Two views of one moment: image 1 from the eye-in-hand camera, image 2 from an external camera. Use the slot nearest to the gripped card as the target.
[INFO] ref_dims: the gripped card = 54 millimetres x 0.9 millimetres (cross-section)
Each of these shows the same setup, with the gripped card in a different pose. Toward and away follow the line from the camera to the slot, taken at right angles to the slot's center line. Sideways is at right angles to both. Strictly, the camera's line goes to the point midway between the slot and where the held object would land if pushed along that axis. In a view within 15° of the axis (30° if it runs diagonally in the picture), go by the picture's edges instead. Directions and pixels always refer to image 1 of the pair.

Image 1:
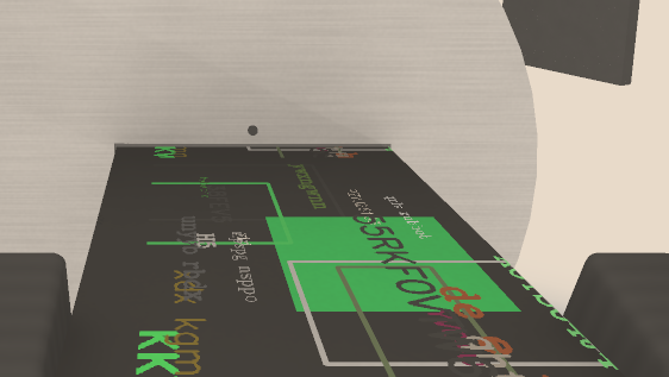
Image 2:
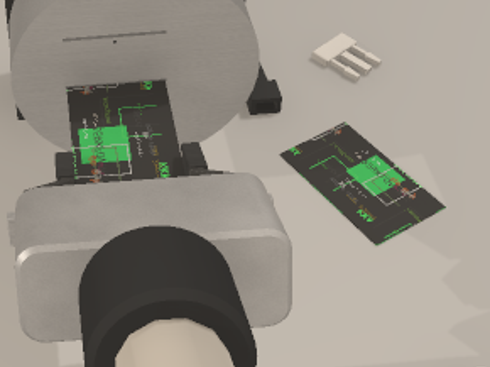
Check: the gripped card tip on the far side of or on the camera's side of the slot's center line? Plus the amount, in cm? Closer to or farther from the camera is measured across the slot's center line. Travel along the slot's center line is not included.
Camera's side, 0.01 cm
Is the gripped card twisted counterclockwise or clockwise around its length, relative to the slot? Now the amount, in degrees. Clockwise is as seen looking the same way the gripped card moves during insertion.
0.0°
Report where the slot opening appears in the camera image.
x=252, y=148

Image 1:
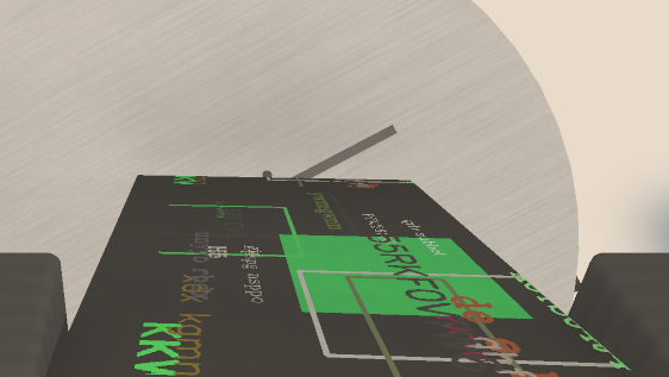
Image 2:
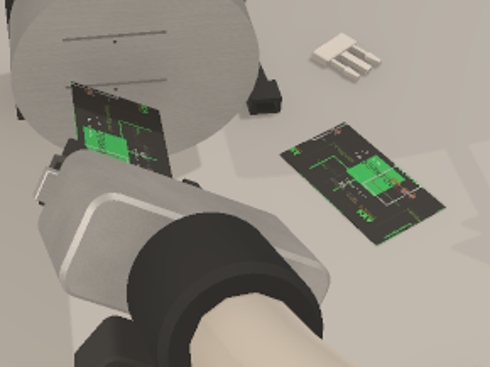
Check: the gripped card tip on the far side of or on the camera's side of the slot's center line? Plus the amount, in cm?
Camera's side, 0.41 cm
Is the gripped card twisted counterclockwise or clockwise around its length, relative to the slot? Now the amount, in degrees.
Clockwise, 29.1°
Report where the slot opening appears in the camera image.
x=275, y=191

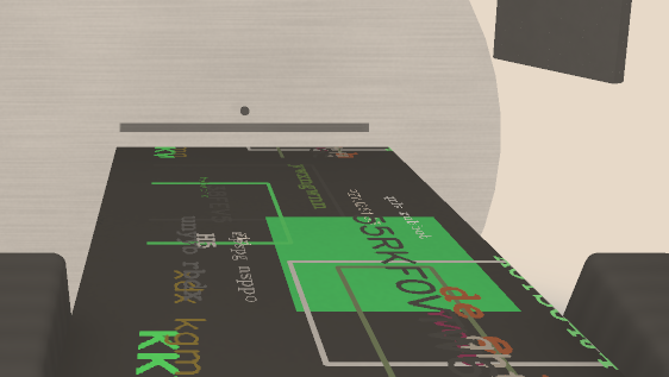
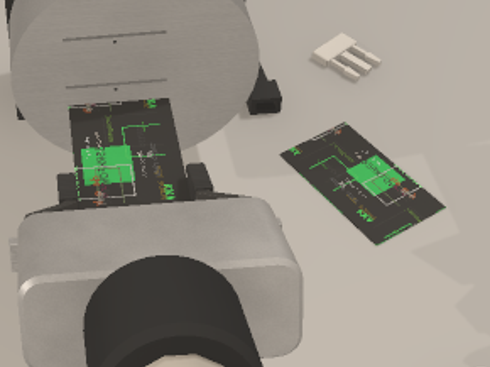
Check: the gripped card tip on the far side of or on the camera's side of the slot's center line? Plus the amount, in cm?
0.00 cm
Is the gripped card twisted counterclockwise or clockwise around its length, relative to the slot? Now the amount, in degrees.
0.0°
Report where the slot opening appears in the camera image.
x=244, y=127
